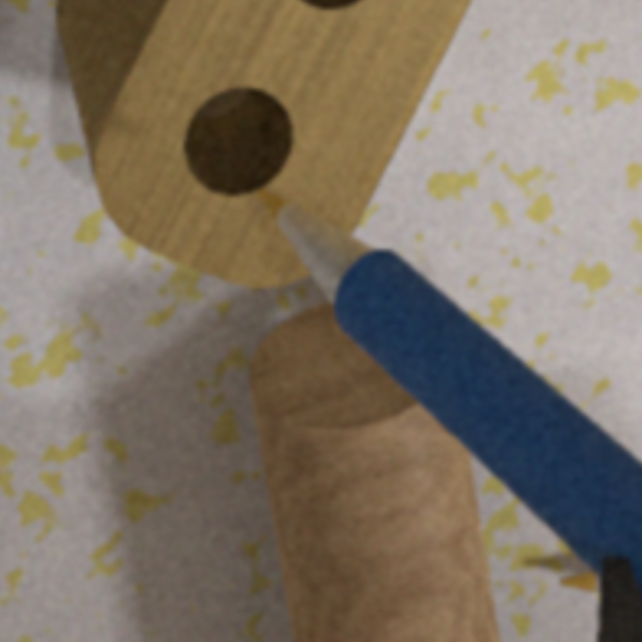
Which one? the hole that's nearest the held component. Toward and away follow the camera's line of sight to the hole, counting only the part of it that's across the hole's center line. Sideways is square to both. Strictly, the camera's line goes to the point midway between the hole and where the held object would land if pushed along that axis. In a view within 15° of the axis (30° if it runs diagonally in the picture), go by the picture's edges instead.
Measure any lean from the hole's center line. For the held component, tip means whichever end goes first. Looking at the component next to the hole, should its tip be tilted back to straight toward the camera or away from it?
Its tip should be tilted back away from the camera.
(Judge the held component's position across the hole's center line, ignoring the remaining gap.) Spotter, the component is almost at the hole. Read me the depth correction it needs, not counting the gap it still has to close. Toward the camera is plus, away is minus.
+1.6 mm
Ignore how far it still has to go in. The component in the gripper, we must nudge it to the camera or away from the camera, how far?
To the camera, 1.6 mm.
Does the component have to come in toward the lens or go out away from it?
in
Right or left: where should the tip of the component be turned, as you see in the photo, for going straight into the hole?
right
